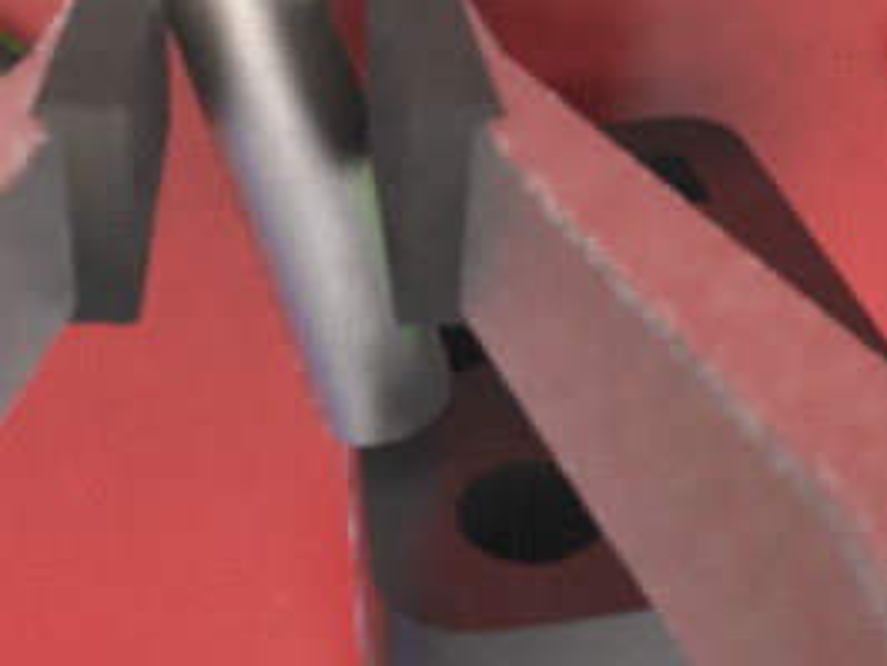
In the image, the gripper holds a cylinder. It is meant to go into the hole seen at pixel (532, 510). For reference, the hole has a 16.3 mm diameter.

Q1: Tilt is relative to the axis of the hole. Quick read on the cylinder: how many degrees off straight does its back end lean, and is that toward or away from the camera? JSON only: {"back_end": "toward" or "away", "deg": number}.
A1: {"back_end": "toward", "deg": 2}
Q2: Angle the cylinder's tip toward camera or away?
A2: toward
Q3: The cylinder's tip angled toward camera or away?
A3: away
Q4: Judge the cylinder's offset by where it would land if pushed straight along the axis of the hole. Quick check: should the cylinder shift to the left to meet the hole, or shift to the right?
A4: It should shift to the right.
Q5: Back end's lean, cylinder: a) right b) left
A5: b
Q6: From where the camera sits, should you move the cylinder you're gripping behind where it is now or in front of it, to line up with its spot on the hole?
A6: In front
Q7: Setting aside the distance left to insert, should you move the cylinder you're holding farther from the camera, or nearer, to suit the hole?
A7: Nearer
